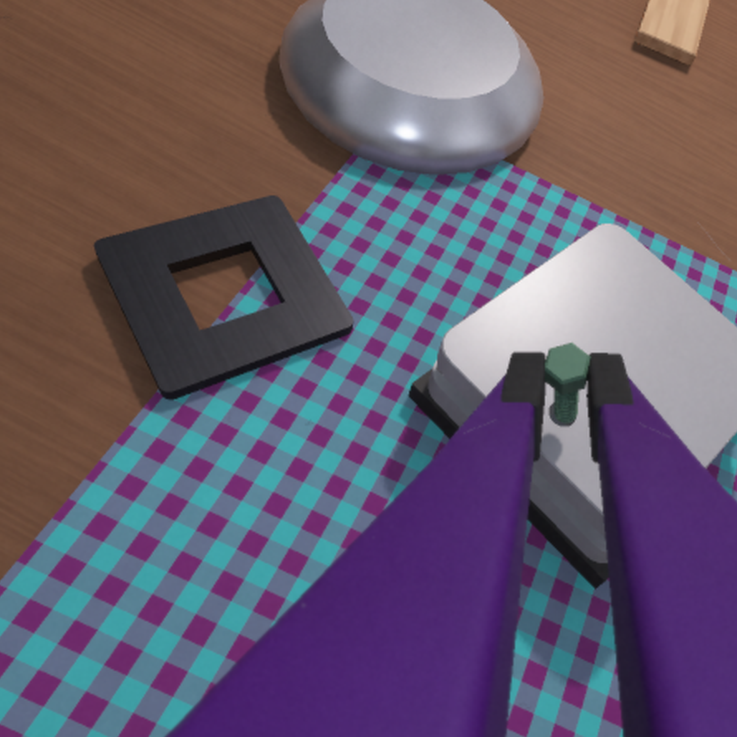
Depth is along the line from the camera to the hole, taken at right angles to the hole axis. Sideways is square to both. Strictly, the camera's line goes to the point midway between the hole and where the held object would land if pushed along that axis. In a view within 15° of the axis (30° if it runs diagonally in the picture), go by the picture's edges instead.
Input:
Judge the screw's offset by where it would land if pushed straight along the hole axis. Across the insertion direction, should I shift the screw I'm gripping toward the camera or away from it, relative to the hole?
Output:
I should shift it away from the camera.

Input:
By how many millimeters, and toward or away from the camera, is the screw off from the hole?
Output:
3 mm toward the camera.

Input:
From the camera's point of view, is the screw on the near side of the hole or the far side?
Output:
The near side.

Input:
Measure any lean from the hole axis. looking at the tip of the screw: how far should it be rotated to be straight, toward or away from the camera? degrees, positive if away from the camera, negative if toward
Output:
-12°

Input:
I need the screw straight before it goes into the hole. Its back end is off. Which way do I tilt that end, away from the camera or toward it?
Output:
Away from the camera.

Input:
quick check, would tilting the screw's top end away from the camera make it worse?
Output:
no

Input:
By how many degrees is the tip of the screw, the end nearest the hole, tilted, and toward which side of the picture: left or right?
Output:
13° to the right

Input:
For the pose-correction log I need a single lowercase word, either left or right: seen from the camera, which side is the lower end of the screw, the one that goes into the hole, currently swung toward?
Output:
right
